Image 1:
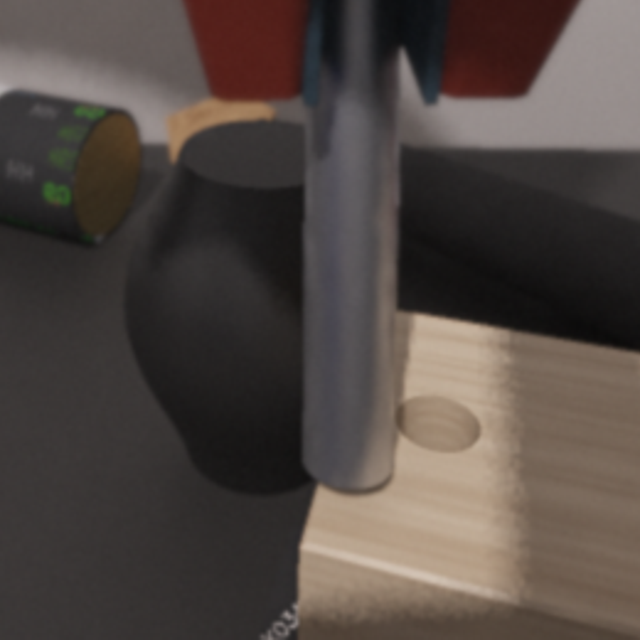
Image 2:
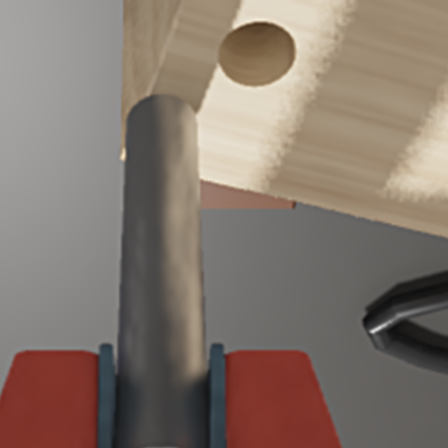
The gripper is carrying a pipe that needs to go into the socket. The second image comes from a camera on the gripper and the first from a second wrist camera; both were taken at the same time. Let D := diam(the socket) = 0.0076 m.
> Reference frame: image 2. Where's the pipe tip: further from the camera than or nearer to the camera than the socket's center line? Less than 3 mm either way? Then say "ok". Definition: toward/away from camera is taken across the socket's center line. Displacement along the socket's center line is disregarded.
Further
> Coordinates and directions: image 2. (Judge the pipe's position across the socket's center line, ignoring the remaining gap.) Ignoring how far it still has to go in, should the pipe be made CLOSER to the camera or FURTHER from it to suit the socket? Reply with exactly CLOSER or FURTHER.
CLOSER
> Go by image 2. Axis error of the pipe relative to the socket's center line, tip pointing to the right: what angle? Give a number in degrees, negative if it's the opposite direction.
0
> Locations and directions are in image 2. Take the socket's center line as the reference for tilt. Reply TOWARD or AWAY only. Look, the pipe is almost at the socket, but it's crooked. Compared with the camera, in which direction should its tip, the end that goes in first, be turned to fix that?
TOWARD
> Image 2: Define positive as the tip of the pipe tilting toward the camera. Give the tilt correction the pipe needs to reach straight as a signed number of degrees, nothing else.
8
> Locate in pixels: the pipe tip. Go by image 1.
(347, 461)
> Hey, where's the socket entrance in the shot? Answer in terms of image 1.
(437, 422)
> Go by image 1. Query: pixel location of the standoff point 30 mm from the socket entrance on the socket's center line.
(463, 115)
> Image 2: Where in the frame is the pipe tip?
(161, 126)
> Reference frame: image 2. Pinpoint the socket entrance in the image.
(257, 55)
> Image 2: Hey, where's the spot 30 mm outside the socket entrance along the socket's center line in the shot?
(276, 297)
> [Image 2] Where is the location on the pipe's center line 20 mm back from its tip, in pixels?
(161, 255)
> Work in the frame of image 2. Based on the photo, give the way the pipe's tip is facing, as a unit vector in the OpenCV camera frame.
[0.00, -0.77, 0.63]
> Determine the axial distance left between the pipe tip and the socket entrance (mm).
1.9
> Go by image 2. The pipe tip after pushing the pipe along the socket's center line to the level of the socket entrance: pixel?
(161, 113)
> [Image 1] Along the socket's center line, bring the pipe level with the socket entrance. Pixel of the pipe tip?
(346, 480)
